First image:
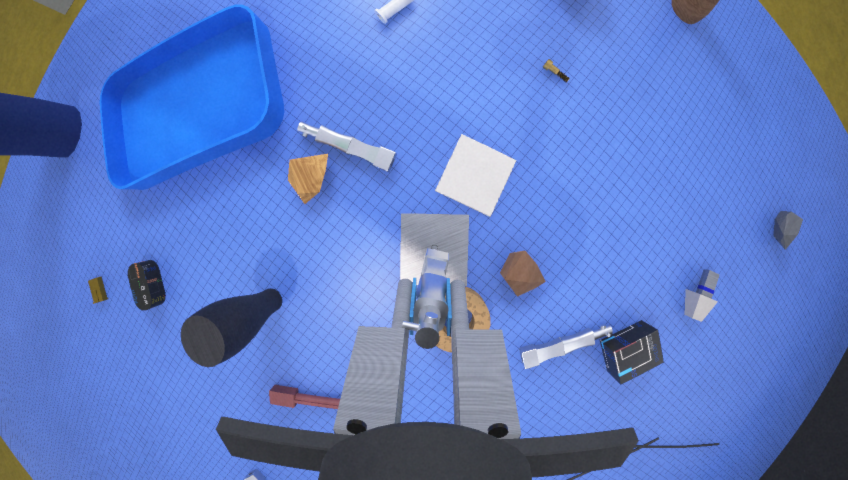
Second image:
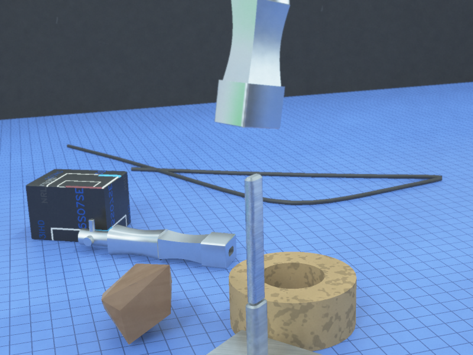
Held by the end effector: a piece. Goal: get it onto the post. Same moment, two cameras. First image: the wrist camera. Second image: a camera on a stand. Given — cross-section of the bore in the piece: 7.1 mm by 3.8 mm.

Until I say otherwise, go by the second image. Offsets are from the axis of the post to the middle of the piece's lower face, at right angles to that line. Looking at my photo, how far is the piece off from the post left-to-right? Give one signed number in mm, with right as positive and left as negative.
-1 mm
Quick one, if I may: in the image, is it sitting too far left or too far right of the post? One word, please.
left
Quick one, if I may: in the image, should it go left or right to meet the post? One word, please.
right
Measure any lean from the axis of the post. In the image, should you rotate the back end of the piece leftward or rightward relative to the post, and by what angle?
Leftward, 8°
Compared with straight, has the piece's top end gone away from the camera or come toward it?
Away
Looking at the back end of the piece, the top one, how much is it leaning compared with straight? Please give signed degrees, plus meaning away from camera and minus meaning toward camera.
+8°
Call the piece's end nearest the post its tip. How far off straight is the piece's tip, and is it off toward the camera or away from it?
8°, toward the camera
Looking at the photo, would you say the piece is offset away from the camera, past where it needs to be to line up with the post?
No
